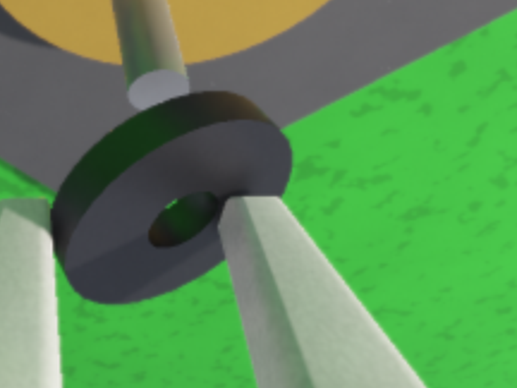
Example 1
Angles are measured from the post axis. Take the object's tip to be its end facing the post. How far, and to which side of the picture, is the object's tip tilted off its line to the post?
20.7° to the left

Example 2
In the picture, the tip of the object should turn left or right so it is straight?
right

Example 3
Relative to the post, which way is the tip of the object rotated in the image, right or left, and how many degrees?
Left, 20.7 degrees

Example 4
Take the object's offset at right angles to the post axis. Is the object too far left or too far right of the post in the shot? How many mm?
Left, 2.5 mm

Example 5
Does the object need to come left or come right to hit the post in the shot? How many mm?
Right, 2.5 mm

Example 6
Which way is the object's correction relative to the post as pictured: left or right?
Right
